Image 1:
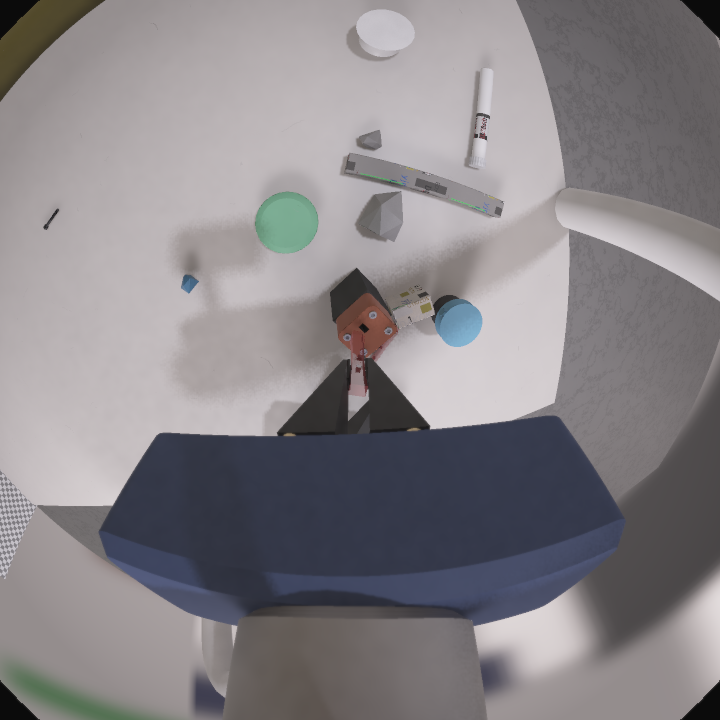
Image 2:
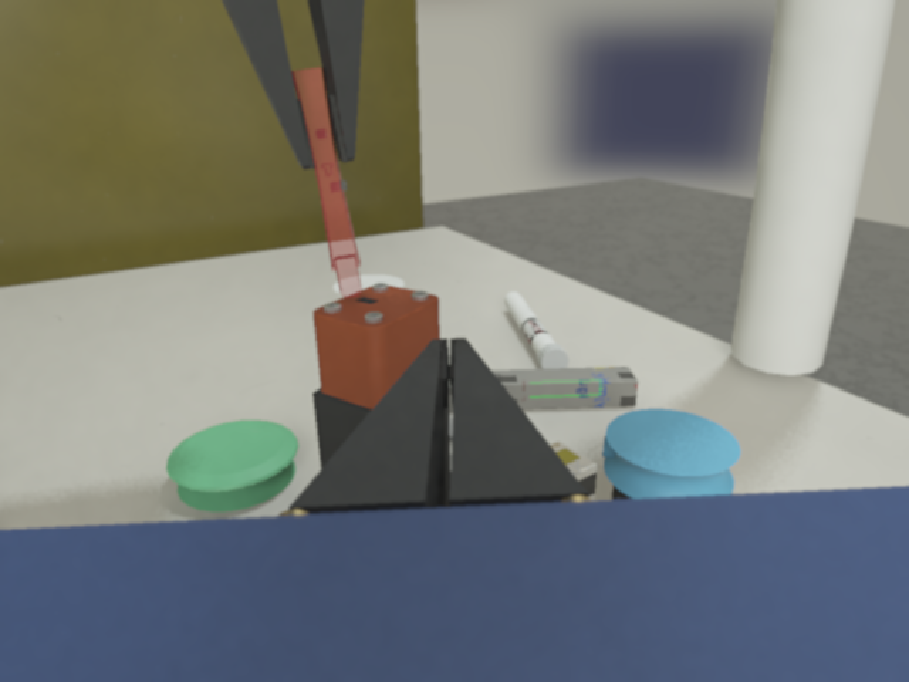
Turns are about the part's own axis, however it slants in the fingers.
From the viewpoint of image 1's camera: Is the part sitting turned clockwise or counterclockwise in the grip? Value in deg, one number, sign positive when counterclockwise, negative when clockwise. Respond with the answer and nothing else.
-14
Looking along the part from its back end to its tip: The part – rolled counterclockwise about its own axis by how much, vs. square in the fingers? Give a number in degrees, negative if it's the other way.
-14
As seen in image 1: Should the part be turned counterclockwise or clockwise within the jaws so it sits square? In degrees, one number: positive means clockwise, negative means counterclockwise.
-14
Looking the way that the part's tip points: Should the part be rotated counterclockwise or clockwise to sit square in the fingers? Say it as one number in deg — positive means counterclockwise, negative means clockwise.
14
